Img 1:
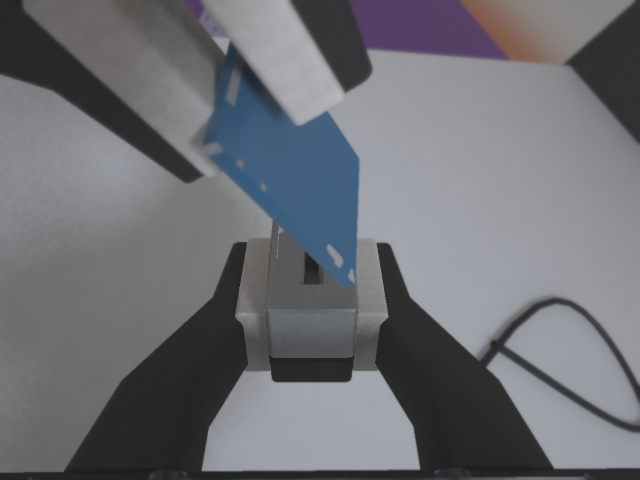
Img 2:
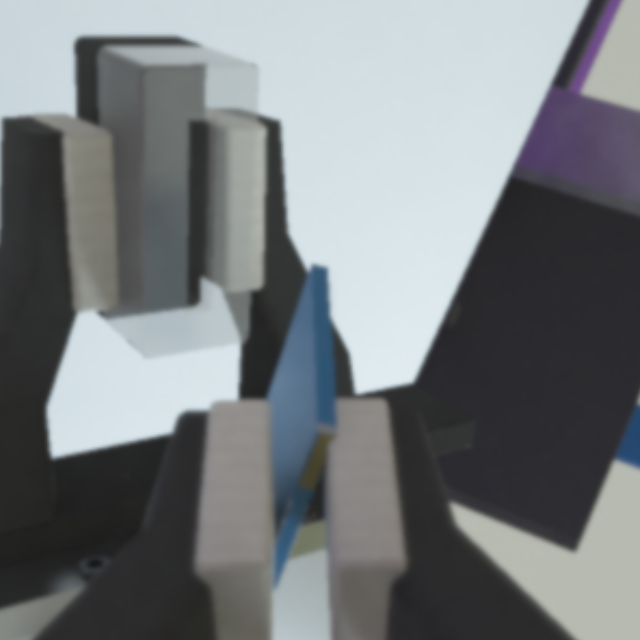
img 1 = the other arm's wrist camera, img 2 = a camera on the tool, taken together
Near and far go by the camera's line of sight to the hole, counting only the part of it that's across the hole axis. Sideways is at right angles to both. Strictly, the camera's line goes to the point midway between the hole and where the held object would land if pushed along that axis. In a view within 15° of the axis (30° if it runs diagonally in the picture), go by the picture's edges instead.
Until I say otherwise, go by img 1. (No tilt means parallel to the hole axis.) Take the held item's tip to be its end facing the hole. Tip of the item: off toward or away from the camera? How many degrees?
Away, 15°
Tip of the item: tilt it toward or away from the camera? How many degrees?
Toward, 15°
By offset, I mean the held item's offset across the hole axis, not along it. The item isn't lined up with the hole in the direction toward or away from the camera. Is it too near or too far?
Too near
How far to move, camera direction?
12.4 mm away from the camera.
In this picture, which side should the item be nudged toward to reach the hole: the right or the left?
It should be nudged toward the left.
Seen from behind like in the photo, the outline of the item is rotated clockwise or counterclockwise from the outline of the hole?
clockwise
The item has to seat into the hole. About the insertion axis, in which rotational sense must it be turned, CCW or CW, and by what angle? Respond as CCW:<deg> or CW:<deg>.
CCW:8
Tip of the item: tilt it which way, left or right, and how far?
28° to the left
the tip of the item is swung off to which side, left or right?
right
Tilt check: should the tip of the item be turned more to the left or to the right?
left
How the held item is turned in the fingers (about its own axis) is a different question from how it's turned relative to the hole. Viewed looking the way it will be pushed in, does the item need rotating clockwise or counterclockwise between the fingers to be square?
counterclockwise
